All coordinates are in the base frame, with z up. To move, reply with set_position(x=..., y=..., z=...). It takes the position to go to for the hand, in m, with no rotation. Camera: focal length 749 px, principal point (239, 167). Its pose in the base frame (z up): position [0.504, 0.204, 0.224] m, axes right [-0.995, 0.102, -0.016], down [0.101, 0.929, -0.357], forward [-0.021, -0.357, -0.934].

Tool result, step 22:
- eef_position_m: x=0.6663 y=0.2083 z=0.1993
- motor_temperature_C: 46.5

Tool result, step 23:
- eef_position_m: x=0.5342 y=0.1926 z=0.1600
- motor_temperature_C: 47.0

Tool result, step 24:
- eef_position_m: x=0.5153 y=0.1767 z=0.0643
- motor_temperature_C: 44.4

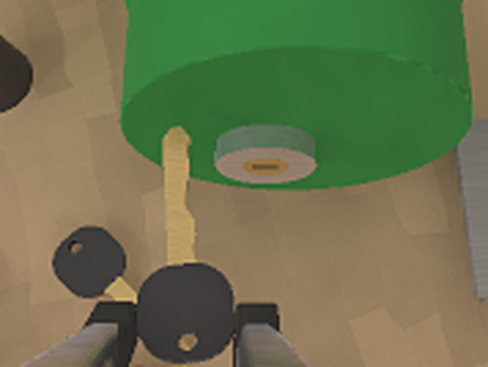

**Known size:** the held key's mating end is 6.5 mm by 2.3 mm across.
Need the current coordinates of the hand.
x=0.5153 y=0.1767 z=0.0643
